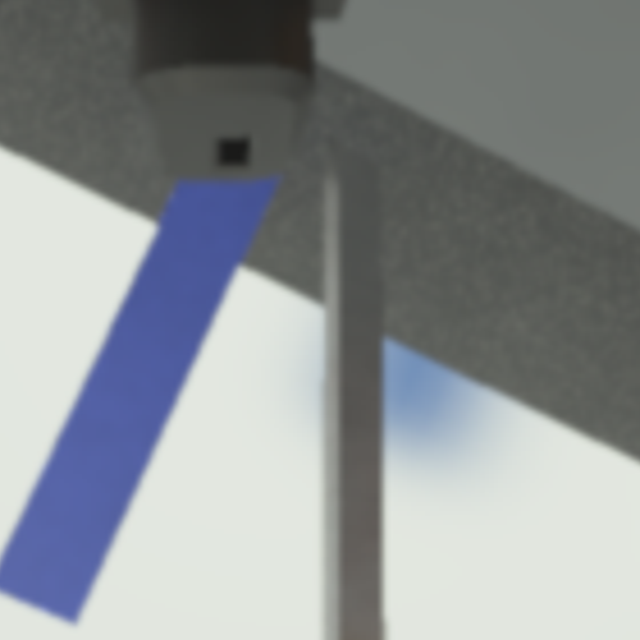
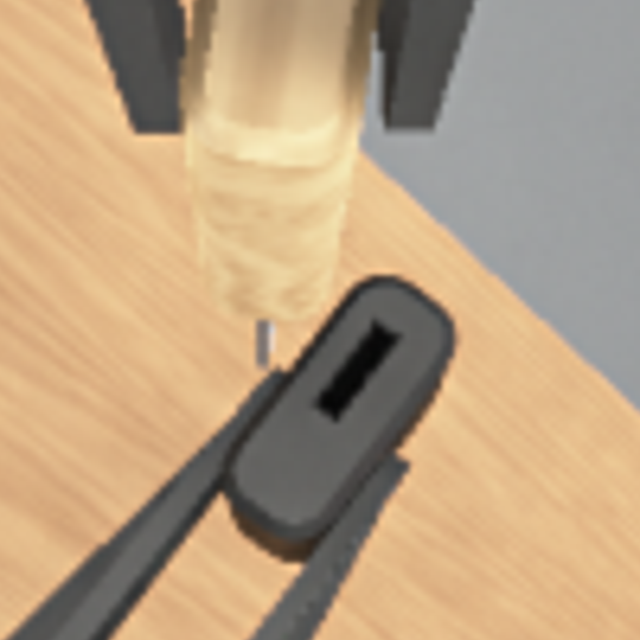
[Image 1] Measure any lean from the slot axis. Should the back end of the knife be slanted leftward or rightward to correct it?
It should be slanted rightward.

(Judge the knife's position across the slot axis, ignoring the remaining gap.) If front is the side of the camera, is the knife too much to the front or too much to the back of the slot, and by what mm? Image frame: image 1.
Too much to the front, 2.0 mm.

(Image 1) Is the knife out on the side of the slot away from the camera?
No

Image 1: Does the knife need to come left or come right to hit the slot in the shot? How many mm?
Left, 13.7 mm

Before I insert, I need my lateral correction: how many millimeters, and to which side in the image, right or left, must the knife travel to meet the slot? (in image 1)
13.7 mm, left

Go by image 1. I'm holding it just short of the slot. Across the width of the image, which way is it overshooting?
To the right.
